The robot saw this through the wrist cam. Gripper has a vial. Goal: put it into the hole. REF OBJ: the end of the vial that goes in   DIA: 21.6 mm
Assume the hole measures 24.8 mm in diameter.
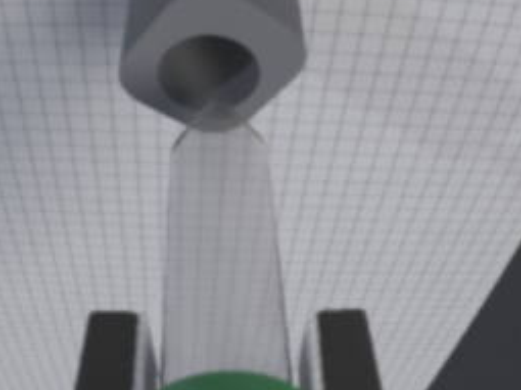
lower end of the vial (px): [217, 107]
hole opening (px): [208, 74]
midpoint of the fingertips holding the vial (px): [227, 342]
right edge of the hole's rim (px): [260, 75]
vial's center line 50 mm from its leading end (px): [222, 264]
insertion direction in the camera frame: [0.00, -0.75, 0.66]
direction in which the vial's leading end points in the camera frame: [-0.02, -0.64, 0.77]
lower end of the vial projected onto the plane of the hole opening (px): [217, 87]
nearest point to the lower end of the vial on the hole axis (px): [208, 94]
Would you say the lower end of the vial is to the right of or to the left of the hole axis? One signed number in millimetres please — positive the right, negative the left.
2.2
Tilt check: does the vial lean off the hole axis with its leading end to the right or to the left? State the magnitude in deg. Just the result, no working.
left, 1.0°
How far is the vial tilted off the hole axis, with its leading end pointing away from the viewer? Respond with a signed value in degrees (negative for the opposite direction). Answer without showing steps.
9.0
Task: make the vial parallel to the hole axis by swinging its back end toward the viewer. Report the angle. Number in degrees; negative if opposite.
-9.0
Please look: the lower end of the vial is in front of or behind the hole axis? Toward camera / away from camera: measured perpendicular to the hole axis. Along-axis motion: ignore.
behind
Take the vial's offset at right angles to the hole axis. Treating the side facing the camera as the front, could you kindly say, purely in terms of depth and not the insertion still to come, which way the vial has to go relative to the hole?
Toward the front
